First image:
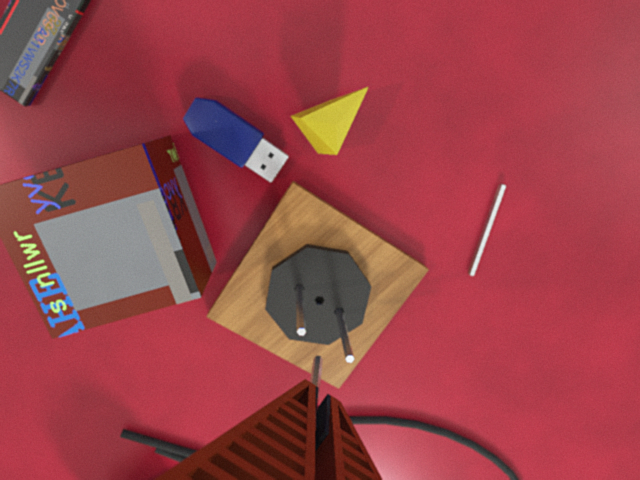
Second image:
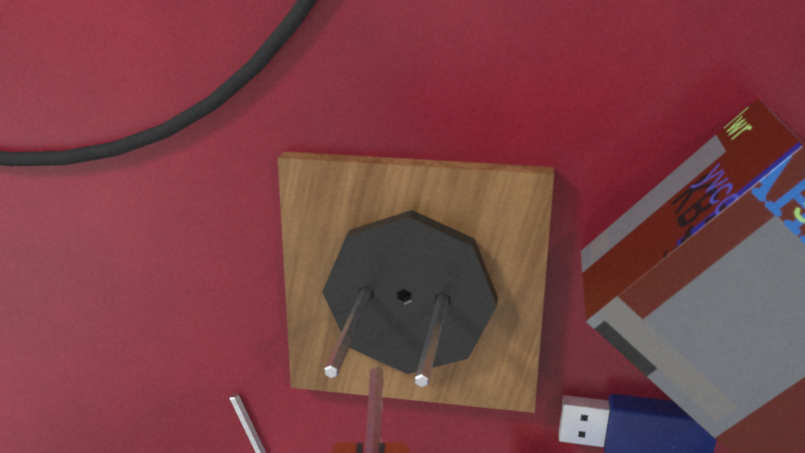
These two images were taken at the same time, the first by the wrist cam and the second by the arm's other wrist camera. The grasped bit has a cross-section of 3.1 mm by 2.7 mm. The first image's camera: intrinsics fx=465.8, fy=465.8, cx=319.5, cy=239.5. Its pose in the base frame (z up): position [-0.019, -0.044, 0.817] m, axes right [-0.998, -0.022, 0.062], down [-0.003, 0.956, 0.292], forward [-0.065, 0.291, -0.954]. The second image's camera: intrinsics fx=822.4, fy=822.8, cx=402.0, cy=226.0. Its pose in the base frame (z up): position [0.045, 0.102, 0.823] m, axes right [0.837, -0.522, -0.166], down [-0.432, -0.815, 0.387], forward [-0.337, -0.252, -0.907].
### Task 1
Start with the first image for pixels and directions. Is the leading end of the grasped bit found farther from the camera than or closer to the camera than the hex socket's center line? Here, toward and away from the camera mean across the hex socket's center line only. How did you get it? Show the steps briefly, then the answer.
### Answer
The first image: tip at [318, 359], hex socket at [319, 300]
The second image: tip at [376, 372], hex socket at [404, 296]
Let g be the gap along the axis, d the offset away from the first image's camera, and s the offset to the right in the first image
s ≈ -3.2 mm
In the first image it looks 18.7 mm out along the axis: 0.42 g + 0.91 d + 0.02 s = 18.7
In the second image it looks 16.3 mm out along the axis: 0.49 g - 0.48 d + 0.73 s = 16.3
Solving: g = 40.1 mm, d = 2.1 mm
Final answer: Farther

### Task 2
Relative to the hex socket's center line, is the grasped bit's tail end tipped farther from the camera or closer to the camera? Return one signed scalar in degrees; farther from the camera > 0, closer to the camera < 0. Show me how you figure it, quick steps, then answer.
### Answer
Tip at [318, 359]
10 mm back along its center line: [316, 372]
If it were straight, that would be at [319, 376]
The difference has a component of 4.3 px closer to the camera
At about 2.85 px/mm, that's 4.3 / 2.85 = 1.5 mm
Its tail end leans asin(1.5 / 10) = 9° that way, so its tip points farther from the camera
Final answer: -9

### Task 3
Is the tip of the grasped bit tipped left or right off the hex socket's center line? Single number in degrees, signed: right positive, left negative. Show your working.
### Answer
Tip at [318, 359]
10 mm back along its center line: [316, 372]
If it were straight, that would be at [319, 376]
The difference has a component of 2.9 px left
At about 3.27 px/mm, that's 2.9 / 3.27 = 0.9 mm
Its tail end leans asin(0.9 / 10) = 5° that way, so its tip points right
Final answer: 5
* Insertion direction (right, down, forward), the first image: [-0.06, -0.29, 0.95]
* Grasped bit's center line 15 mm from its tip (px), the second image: [374, 420]
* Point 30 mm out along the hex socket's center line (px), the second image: [381, 360]
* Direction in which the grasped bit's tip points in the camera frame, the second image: [0.00, -0.45, 0.89]
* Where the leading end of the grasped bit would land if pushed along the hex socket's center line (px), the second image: [408, 283]
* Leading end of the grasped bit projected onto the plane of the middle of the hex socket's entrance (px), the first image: [312, 306]

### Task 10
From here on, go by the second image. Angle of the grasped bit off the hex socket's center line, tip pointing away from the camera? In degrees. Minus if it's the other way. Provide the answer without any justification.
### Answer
0
